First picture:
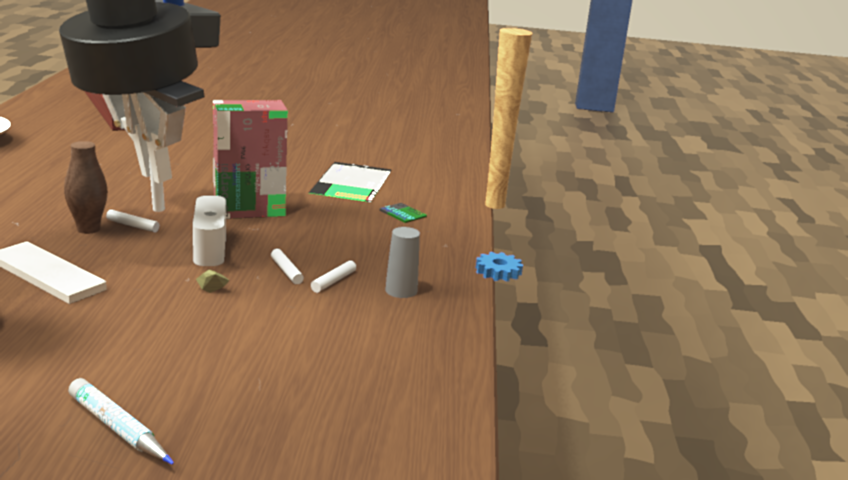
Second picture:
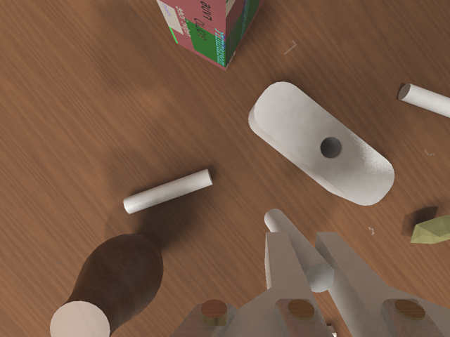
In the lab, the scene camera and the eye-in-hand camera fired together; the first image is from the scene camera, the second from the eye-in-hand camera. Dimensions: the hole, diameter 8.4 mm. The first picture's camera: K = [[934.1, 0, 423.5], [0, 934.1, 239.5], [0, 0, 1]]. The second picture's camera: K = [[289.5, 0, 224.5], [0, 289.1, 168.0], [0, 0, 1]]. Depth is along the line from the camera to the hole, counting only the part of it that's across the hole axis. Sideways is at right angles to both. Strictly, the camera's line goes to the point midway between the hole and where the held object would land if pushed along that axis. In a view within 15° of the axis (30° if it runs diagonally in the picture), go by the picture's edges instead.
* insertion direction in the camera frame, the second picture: [0.00, -0.07, 1.00]
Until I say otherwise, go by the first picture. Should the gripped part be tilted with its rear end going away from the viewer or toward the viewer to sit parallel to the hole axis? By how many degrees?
away, 8°
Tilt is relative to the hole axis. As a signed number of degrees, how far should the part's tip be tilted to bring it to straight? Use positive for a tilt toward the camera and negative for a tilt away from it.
+8°
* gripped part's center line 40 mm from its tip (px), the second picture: [316, 273]
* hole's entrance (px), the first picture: [210, 213]
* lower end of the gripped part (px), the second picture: [274, 218]
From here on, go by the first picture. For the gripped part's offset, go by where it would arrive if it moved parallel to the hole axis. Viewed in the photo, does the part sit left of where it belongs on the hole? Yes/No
Yes
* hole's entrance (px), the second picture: [331, 147]
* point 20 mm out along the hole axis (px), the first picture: [210, 186]
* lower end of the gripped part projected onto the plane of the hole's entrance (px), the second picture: [273, 216]
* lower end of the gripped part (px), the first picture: [159, 208]
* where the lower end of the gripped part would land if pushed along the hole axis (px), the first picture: [159, 212]
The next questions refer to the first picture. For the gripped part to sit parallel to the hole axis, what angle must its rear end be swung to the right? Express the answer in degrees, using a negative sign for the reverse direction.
2
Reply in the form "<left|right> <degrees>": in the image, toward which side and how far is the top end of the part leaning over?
left 2
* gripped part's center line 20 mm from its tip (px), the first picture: [157, 183]
